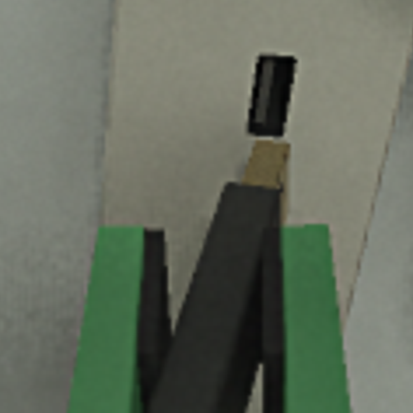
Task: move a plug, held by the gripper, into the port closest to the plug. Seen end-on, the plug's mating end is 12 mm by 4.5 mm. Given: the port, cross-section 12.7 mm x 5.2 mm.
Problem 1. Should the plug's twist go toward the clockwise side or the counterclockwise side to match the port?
clockwise

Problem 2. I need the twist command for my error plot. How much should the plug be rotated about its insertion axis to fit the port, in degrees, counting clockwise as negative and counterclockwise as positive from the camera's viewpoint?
-7°

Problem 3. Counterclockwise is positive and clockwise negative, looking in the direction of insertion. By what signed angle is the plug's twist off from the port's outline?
+7°

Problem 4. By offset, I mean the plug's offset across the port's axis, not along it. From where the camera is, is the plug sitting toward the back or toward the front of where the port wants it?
back

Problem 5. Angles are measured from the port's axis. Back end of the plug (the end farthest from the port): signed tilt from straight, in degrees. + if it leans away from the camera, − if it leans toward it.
2°

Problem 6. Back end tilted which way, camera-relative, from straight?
Away from the camera.

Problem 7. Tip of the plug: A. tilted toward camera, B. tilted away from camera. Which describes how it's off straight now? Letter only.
A

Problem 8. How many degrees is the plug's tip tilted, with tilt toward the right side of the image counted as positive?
13°
